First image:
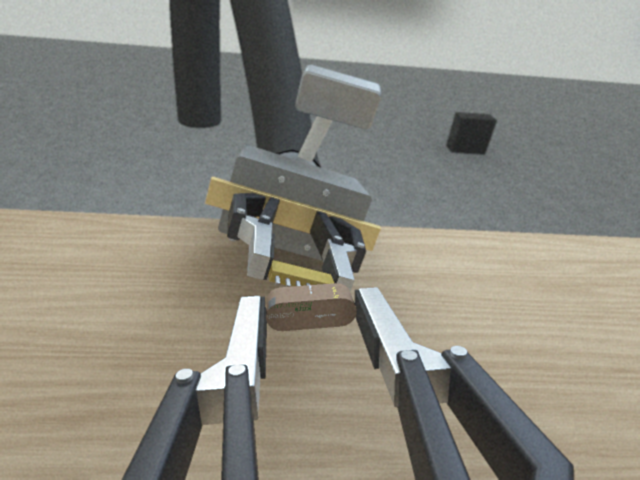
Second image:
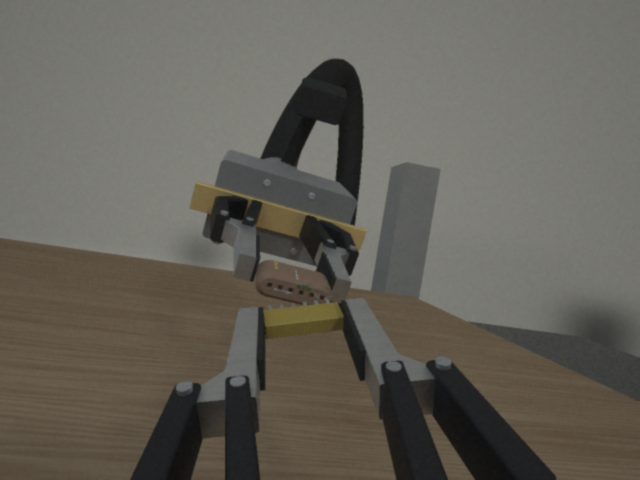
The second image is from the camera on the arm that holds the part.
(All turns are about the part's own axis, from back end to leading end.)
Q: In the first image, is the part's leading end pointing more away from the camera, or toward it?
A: Toward

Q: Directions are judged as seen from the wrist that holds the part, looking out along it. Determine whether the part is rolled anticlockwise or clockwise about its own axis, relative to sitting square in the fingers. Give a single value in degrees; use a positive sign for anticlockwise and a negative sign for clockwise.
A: 0
